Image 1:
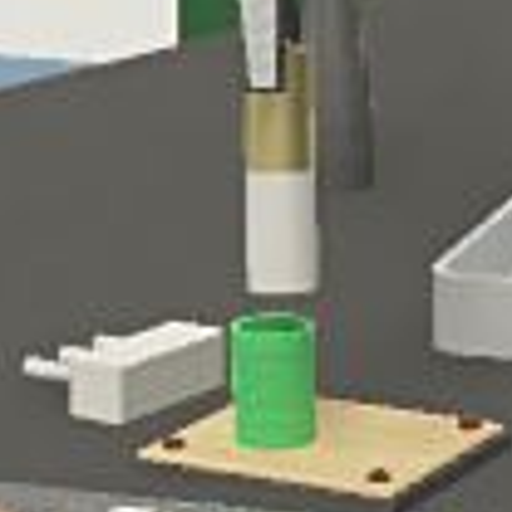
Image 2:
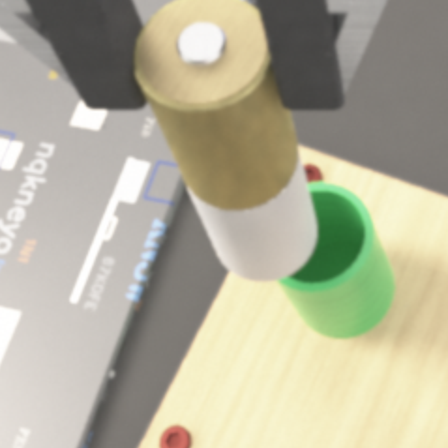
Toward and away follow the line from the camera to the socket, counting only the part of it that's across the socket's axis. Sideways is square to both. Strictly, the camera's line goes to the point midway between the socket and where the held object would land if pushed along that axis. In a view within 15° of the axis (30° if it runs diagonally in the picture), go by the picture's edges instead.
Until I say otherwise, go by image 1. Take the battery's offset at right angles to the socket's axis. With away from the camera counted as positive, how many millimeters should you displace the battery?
5.7 mm
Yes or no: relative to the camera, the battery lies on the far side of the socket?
No
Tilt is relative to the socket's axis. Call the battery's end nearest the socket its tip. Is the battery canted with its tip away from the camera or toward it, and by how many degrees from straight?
Tip toward the camera, 6°
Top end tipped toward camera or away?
away
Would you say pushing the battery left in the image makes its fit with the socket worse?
No
